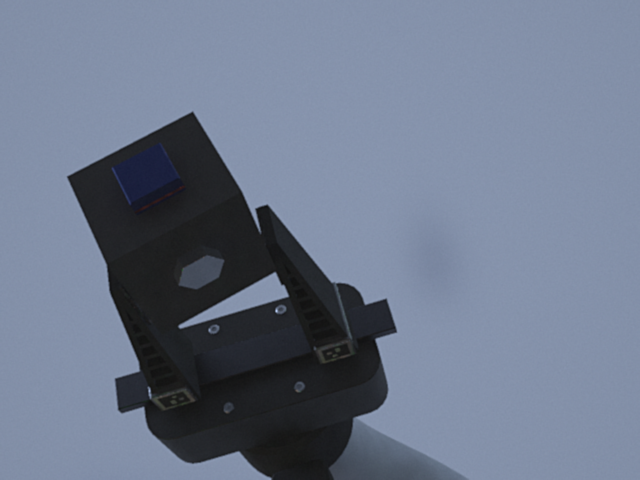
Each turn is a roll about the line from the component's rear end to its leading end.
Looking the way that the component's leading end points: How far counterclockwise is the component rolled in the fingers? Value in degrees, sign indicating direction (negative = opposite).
-14.8

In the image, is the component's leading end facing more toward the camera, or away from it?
Toward

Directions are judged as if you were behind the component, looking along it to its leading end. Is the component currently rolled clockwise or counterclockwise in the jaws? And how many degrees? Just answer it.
Clockwise, 14.8°

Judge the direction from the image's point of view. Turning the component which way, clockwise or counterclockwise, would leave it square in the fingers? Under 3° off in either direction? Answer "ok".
Clockwise

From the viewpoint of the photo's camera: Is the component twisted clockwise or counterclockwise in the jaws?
Counterclockwise
